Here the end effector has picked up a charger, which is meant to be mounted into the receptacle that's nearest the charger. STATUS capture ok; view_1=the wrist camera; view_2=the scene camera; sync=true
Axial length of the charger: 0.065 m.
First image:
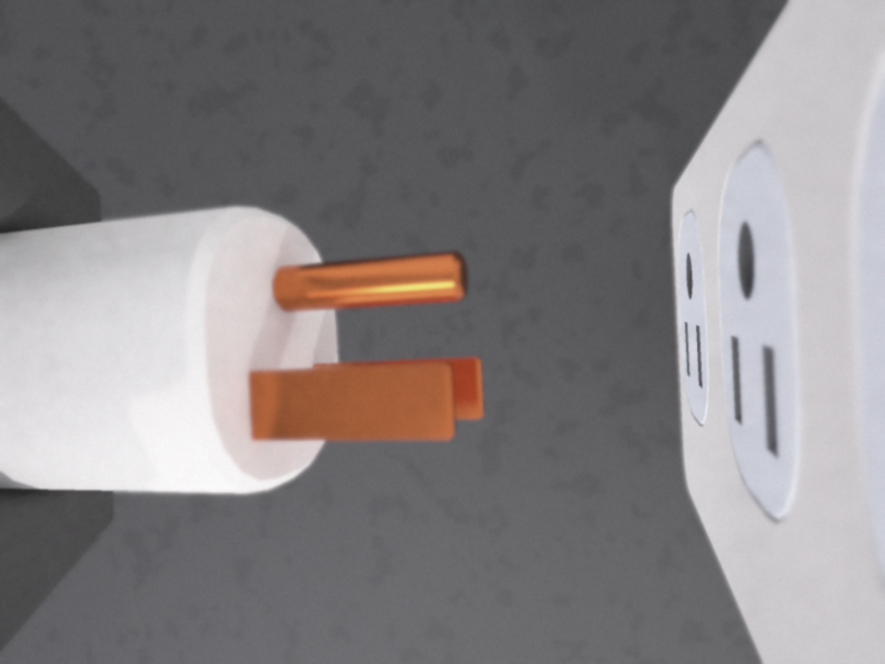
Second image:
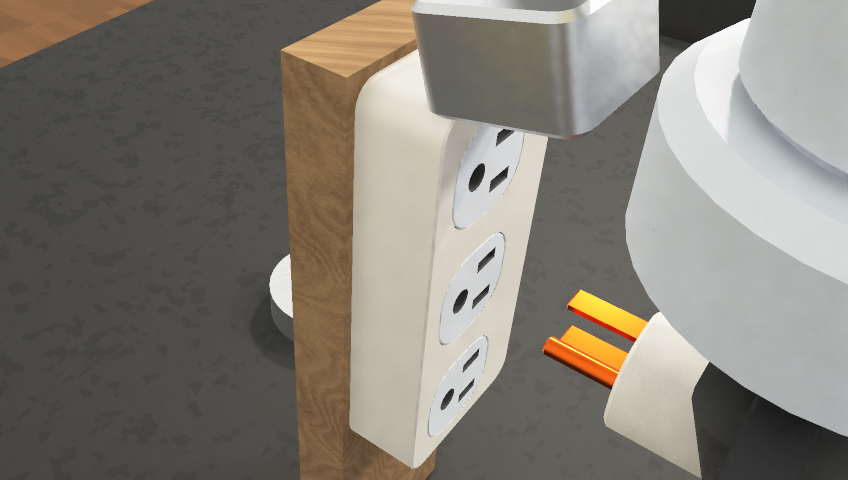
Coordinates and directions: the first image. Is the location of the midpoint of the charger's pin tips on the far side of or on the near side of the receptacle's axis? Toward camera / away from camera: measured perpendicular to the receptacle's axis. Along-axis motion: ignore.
near side

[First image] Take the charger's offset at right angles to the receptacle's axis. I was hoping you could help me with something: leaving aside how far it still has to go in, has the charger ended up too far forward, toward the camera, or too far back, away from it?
forward

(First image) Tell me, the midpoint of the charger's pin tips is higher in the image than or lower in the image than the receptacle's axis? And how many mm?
0 mm

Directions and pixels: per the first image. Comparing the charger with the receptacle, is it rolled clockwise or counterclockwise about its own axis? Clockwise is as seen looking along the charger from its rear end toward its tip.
counterclockwise
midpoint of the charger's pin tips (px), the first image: (467, 338)
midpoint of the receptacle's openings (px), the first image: (748, 329)
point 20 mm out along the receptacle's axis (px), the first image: (517, 340)
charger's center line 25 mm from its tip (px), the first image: (231, 349)
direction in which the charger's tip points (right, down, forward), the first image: [0.97, -0.05, -0.26]
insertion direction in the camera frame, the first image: [0.97, -0.05, -0.26]
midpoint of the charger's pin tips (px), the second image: (558, 329)
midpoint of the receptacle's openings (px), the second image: (473, 289)
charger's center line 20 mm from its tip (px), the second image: (635, 368)
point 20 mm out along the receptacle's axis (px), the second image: (542, 324)
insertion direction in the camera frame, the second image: [-0.82, -0.41, 0.41]
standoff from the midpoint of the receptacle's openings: 24 mm
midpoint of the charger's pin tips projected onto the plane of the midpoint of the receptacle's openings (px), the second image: (472, 285)
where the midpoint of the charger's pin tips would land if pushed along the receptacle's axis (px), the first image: (752, 324)

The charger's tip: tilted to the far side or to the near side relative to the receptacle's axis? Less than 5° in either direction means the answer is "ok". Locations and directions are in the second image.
ok
